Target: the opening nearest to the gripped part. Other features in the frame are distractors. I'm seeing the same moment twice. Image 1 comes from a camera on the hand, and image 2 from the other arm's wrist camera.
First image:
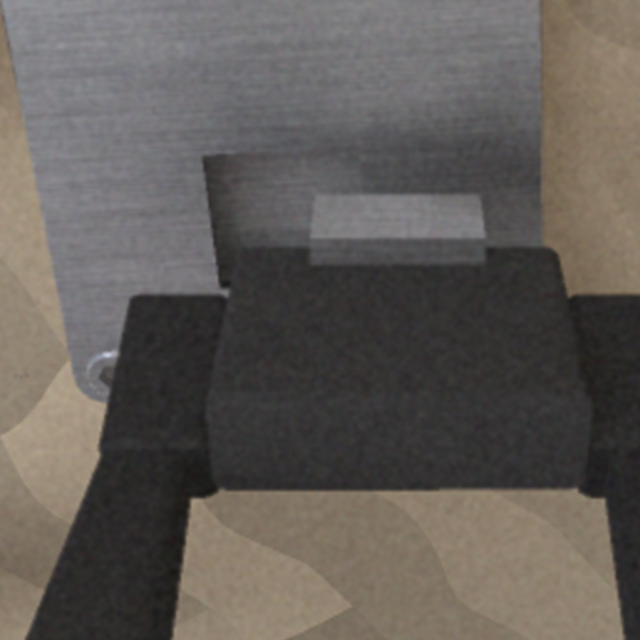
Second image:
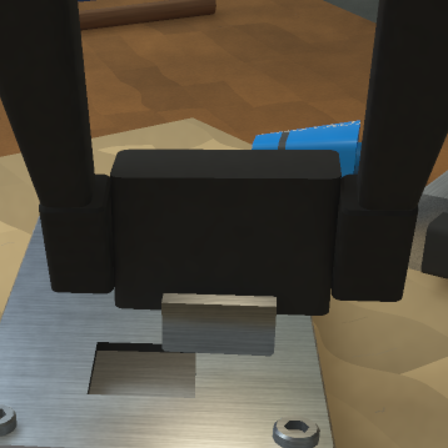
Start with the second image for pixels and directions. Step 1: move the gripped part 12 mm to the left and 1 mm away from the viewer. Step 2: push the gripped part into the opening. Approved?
Not yet. Tilt the gripped part's rear end 2.5° away from the viewer, pivoting on its tip. Roll it 3.1° anticlockwise, as seen from its rear end. Then make that move, and slide it straight in.
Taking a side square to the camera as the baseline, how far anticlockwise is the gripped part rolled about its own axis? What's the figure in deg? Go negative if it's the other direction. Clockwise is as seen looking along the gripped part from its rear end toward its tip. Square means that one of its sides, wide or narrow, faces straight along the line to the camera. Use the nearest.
-1.9
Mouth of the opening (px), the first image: (287, 219)
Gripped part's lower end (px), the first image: (397, 259)
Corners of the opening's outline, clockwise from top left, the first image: (201, 155), (358, 146), (368, 280), (219, 289)
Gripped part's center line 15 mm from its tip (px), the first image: (398, 349)
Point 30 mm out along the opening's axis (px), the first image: (264, 385)
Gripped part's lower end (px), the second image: (219, 326)
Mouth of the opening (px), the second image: (143, 368)
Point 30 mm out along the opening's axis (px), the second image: (143, 197)
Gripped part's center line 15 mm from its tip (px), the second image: (222, 241)
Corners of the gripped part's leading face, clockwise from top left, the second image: (173, 300), (271, 303), (270, 356), (165, 351)
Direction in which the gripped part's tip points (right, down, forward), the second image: [0.09, 0.85, 0.52]
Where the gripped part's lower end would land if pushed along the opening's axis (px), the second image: (217, 373)
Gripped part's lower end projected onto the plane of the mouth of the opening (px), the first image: (396, 219)
